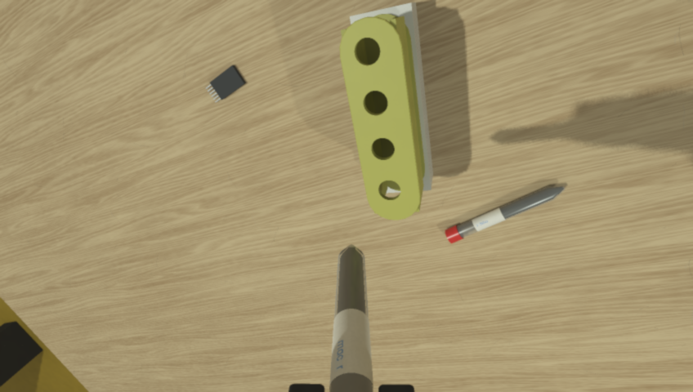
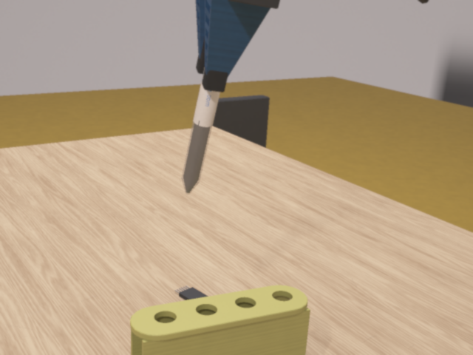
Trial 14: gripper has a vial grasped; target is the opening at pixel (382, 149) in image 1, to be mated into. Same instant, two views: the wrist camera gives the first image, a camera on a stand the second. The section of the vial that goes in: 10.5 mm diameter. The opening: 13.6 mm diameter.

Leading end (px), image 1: (351, 247)
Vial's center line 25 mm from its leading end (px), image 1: (351, 282)
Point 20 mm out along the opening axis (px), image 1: (376, 162)
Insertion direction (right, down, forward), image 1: [0.25, -0.46, 0.85]
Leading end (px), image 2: (187, 193)
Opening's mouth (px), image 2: (206, 309)
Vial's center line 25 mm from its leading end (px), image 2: (195, 155)
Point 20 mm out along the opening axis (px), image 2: (207, 280)
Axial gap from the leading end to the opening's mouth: 78 mm
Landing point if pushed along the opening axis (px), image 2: (184, 311)
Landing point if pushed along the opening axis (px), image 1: (382, 171)

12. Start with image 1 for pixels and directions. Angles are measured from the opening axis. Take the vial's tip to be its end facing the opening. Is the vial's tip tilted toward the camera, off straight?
No.

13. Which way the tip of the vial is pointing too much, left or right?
It points too much to the left.

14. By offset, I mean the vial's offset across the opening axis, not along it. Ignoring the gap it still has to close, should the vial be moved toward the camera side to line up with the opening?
Yes

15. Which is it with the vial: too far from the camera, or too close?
Too far from the camera, 13 mm.
